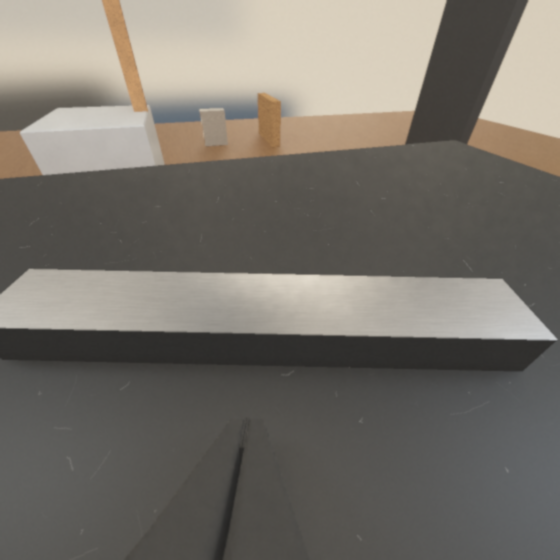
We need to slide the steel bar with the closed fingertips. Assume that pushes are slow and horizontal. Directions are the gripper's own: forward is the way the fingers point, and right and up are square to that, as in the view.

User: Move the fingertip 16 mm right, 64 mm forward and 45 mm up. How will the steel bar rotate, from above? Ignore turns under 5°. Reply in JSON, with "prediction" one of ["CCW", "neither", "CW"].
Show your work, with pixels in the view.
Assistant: The push goes from [247, 429] to [287, 281].
In the view, it goes mostly up.
The center of mass is at [262, 317].
The push's line passes right of the center of mass.
Pushing up, right of the center of mass, turns it counterclockwise.
Answer: {"prediction": "CCW"}

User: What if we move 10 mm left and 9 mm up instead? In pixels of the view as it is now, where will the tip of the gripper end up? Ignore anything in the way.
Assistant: [219, 405]
